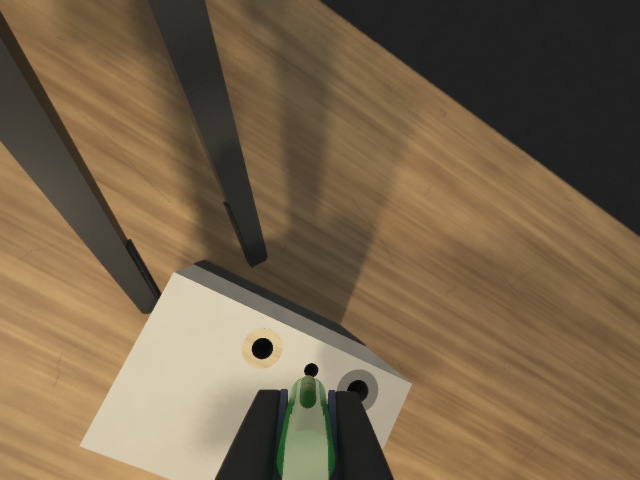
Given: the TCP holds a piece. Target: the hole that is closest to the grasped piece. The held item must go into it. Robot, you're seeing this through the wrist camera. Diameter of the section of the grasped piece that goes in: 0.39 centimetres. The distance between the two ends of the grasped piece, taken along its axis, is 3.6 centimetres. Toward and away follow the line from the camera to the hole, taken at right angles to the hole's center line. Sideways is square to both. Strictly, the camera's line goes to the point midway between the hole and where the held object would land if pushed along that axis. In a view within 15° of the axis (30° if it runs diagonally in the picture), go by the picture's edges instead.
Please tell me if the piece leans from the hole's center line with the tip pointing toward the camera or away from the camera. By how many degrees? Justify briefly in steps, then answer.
Tip at (308, 382)
30 mm back along its center line: (306, 442)
If it were straight, that would be at (337, 443)
The difference has a component of 16.2 px toward the camera
At about 5.4 px/mm, that's 16.2 / 5.4 = 3.0 mm
Its tail end leans asin(3.0 / 30) = 6° that way, so its tip points away from the camera
Answer: Away, 6°
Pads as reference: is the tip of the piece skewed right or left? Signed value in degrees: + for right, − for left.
0
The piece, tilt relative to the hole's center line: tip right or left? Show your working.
Tip at (308, 382)
30 mm back along its center line: (306, 442)
If it were straight, that would be at (337, 443)
The difference has a component of 27.5 px left
At about 5.82 px/mm, that's 27.5 / 5.82 = 4.7 mm
Its tail end leans asin(4.7 / 30) = 9° that way, so its tip points right
Answer: Right
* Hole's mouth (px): (311, 370)
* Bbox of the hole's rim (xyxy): [304, 363, 318, 377]
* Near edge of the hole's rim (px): (307, 364)
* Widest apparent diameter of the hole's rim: 15 px
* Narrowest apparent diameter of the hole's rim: 14 px
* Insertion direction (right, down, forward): [-0.21, 0.02, 0.98]
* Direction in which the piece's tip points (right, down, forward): [-0.02, 0.04, 1.00]
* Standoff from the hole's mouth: 8.2 mm
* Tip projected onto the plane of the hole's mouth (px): (303, 372)
